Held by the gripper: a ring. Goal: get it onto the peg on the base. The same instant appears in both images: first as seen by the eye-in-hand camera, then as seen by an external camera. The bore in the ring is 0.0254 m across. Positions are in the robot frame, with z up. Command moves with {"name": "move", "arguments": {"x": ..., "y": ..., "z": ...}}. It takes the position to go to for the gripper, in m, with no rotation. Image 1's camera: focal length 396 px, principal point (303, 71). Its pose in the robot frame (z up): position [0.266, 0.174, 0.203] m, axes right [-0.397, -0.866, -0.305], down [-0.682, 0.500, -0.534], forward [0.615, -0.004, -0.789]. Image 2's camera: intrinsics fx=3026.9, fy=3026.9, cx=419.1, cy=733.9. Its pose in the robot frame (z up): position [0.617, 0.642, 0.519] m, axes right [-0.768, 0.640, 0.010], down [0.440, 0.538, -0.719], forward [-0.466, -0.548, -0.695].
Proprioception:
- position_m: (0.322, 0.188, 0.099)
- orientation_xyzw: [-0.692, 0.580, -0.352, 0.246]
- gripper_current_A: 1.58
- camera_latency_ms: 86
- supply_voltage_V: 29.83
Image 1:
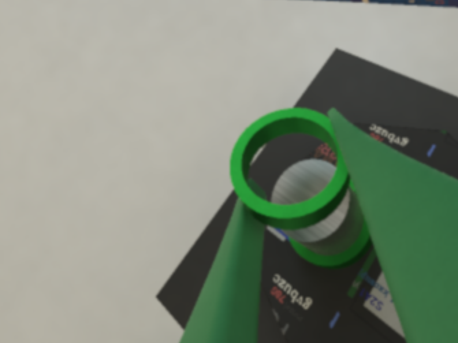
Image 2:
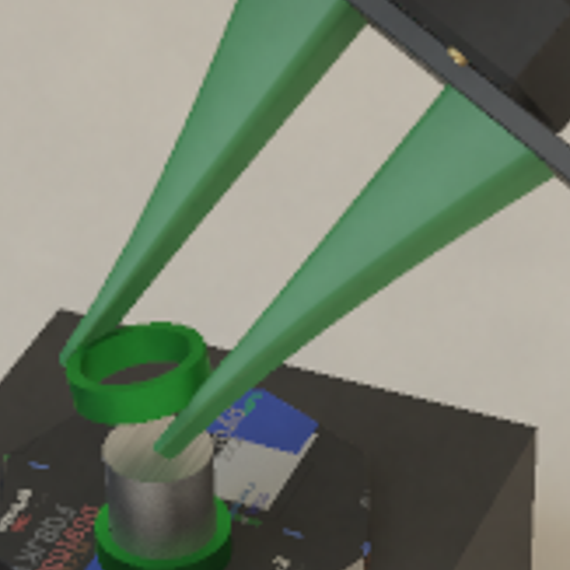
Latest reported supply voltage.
29.83 V
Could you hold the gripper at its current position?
{"name": "move", "arguments": {"x": 0.322, "y": 0.188, "z": 0.099}}
